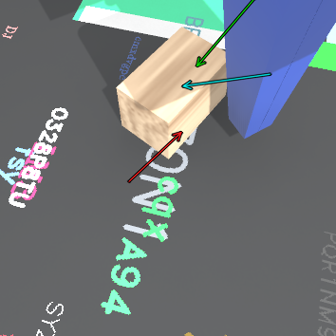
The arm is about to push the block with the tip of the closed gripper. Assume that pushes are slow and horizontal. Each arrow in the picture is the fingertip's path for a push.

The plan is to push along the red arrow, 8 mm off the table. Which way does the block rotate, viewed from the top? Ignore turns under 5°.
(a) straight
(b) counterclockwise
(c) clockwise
b
